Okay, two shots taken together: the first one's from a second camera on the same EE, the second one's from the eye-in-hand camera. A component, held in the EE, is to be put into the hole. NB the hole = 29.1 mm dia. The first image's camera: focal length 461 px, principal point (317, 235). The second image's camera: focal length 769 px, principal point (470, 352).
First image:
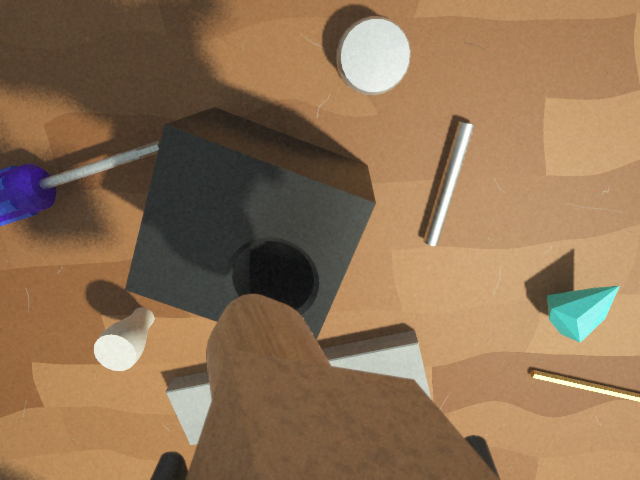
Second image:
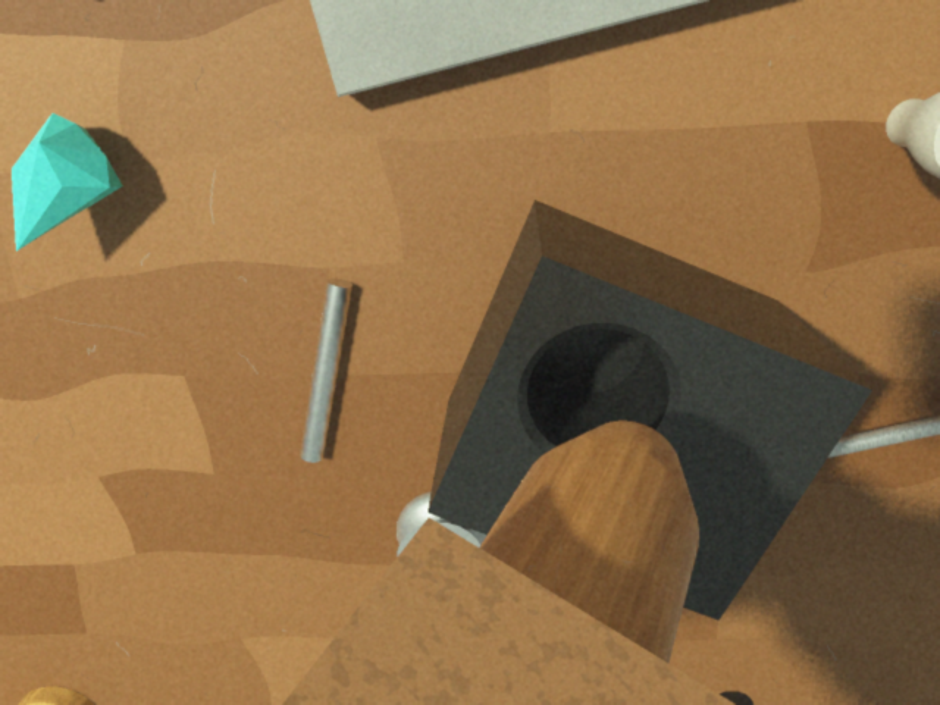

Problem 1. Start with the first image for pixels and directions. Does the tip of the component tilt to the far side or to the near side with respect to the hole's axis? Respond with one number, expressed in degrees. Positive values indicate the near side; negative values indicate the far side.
-10.4
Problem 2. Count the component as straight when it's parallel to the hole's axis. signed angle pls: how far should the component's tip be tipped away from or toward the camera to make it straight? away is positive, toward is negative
-10.4°
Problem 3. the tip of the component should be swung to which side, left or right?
right
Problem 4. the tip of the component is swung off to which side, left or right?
left
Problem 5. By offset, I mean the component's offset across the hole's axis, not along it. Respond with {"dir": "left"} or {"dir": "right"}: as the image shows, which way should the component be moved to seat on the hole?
{"dir": "right"}
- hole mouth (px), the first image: (272, 281)
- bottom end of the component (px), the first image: (250, 320)
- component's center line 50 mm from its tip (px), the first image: (289, 433)
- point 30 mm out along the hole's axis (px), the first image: (256, 327)
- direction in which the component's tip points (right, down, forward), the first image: [-0.29, -0.28, 0.92]
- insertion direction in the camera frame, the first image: [0.06, -0.35, 0.93]
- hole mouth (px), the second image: (598, 399)
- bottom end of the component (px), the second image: (629, 465)
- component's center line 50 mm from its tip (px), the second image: (535, 682)
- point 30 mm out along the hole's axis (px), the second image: (616, 475)
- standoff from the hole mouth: 26.3 mm
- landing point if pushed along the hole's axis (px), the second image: (611, 400)
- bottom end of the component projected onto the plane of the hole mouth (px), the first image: (264, 281)
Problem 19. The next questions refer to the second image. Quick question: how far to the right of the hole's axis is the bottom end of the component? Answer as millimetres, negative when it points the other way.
2.5
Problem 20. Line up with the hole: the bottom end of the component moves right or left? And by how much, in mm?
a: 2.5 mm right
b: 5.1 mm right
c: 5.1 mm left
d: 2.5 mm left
d
